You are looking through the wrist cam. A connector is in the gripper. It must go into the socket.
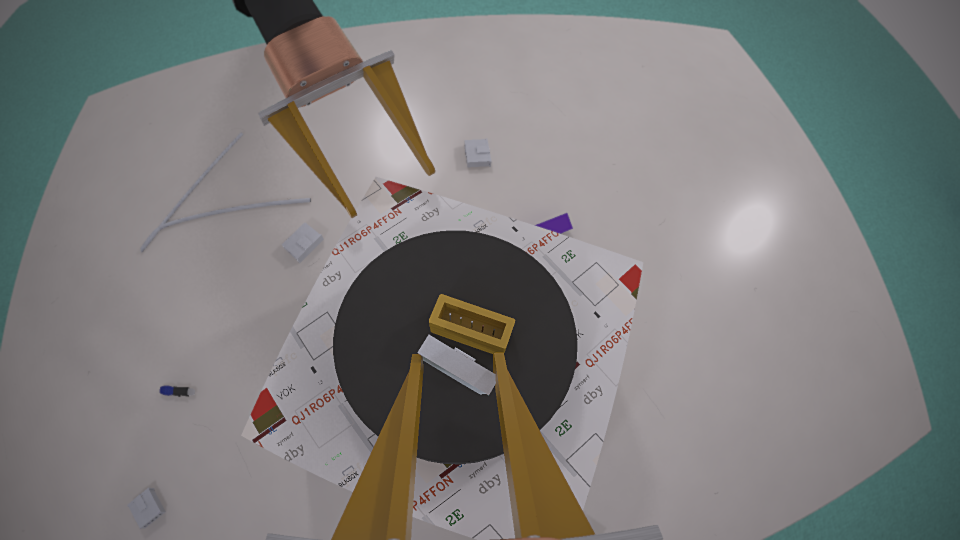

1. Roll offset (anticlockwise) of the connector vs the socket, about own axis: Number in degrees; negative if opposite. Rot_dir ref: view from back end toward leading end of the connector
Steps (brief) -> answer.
Across its leading end, its midline runs from (424, 350) to (484, 386)
Matched to the socket, that would run from (421, 356) to (487, 381)
So it's rolled about 10° clockwise
So: -10

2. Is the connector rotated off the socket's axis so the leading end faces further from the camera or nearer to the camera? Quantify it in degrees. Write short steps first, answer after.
Leading end at (454, 369)
20 mm back along its center line: (457, 365)
If it were straight, that would be at (454, 357)
The difference has a component of 8.0 px nearer to the camera
At about 2.24 px/mm, that's 8.0 / 2.24 = 3.6 mm
Its back end leans asin(3.6 / 20) = 10° that way, so its leading end points further from the camera
So: Further, 10°

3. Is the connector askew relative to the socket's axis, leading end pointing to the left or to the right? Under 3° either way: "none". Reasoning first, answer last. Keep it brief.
Leading end at (454, 369)
20 mm back along its center line: (457, 365)
If it were straight, that would be at (454, 357)
The difference has a component of 3.8 px to the right
At about 2.34 px/mm, that's 3.8 / 2.34 = 1.6 mm
Its back end leans asin(1.6 / 20) = 5° that way, so its leading end points to the left
So: Left

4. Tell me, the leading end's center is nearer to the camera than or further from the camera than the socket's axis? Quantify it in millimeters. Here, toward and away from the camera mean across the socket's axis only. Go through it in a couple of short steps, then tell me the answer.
Leading end at (454, 369), socket at (472, 320)
Gap along the axis ≈ 6.6 mm
Pushed straight in, it lands at (454, 372)
Its miss has a component of 52.5 px nearer to the camera
Scale that way ≈ 1.92 px/mm
Offset = 52.5 / 1.92 = 27.3 mm
So: Nearer, 27.3 mm

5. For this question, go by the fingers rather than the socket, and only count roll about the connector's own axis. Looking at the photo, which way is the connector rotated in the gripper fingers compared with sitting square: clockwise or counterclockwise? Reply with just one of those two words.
clockwise

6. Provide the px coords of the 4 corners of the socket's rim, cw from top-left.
(444, 302), (506, 323), (500, 339), (437, 317)

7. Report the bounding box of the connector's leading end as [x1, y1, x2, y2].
[419, 343, 488, 394]

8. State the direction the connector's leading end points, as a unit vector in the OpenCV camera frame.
[-0.11, 0.28, 0.95]

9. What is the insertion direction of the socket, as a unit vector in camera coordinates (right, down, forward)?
[-0.04, 0.45, 0.89]
